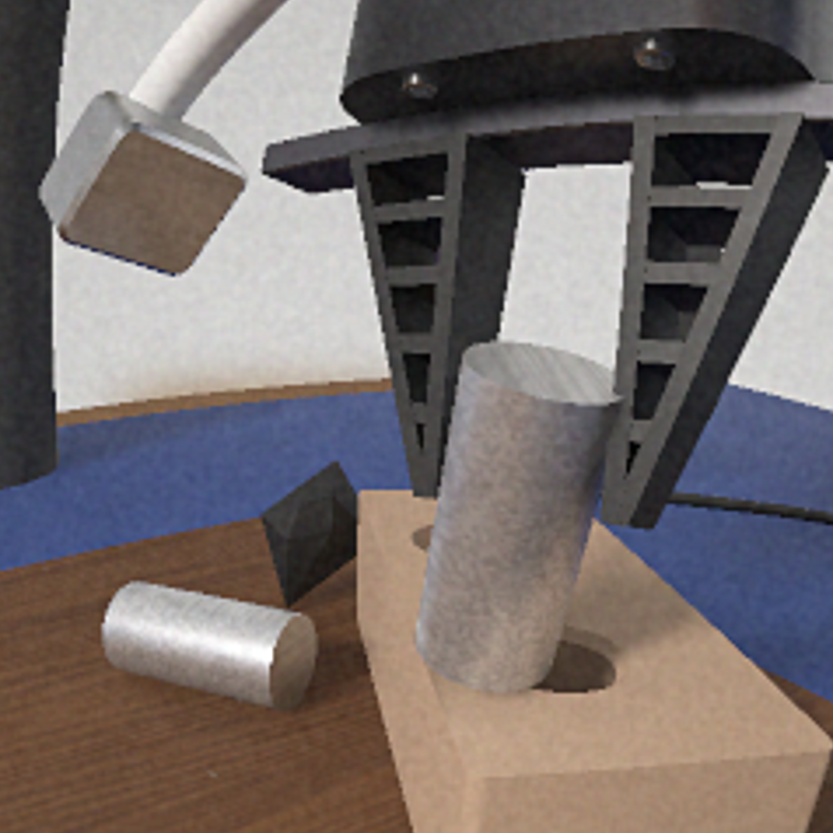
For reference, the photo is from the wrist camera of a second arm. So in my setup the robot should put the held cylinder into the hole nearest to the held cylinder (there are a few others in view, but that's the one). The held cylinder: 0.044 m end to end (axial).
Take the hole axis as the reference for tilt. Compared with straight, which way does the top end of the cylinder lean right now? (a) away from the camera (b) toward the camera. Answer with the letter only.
b
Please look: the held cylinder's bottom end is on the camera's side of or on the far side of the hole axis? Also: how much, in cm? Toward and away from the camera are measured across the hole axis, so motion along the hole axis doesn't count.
Camera's side, 0.8 cm
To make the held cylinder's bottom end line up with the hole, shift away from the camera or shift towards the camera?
Away
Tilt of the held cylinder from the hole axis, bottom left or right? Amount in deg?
Left, 7°
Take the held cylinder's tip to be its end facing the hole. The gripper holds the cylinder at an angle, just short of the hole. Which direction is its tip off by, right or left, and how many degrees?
Left, 7 degrees
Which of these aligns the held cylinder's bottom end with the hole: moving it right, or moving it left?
Right
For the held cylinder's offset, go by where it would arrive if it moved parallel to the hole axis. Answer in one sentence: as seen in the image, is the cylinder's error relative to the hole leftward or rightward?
Its error is leftward.
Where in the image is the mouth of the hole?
(552, 655)
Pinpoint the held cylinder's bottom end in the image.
(484, 646)
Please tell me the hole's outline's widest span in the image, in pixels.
133 px
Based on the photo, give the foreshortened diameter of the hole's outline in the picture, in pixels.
57 px
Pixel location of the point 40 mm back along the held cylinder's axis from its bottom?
(540, 398)
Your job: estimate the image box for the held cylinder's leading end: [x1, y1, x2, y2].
[414, 605, 552, 691]
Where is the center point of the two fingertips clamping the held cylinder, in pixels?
(529, 511)
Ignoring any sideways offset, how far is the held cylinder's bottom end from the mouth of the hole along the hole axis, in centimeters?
0.4 cm
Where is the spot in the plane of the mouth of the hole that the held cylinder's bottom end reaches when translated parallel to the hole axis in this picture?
(482, 669)
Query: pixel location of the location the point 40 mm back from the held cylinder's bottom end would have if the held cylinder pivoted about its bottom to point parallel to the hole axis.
(505, 378)
